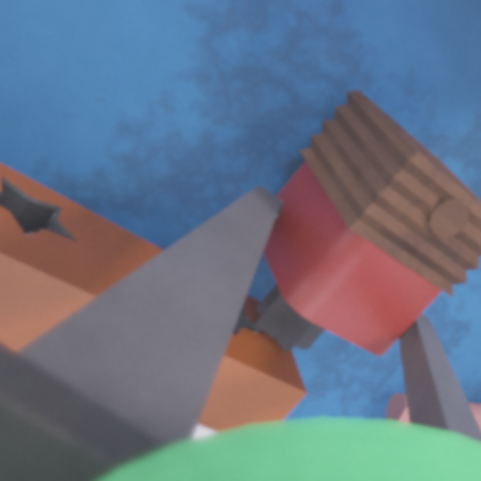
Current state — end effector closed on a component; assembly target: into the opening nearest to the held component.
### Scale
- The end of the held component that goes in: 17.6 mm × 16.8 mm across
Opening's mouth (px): (228, 310)
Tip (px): (278, 332)
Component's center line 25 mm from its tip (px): (339, 262)
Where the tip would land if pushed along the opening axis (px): (274, 337)
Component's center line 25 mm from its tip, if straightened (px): (339, 262)

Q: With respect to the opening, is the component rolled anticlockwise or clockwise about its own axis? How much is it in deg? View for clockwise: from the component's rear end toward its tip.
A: 2° anticlockwise

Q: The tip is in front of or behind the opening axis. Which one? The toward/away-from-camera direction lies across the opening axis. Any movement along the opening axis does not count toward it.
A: Behind

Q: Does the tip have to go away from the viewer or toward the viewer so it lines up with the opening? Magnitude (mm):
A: 5.5 mm toward

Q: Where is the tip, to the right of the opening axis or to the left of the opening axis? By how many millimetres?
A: 13.2 mm right
